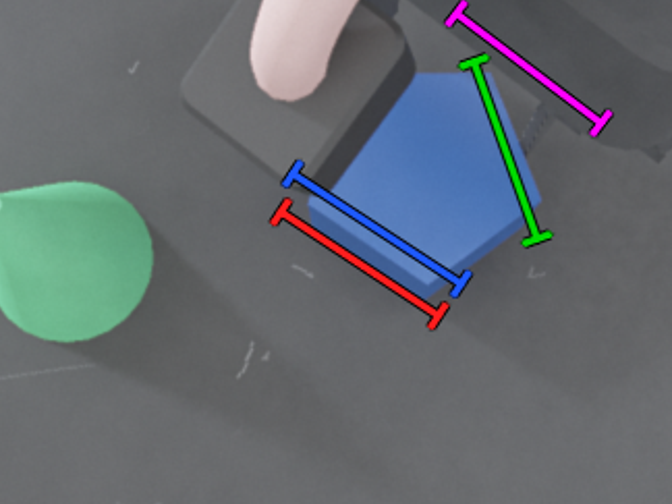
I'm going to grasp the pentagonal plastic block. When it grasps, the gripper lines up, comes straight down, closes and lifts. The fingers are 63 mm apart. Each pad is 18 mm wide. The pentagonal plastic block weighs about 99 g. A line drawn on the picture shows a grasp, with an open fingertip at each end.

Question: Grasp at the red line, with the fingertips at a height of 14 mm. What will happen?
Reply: It's held firmly, and lifts cleanly.
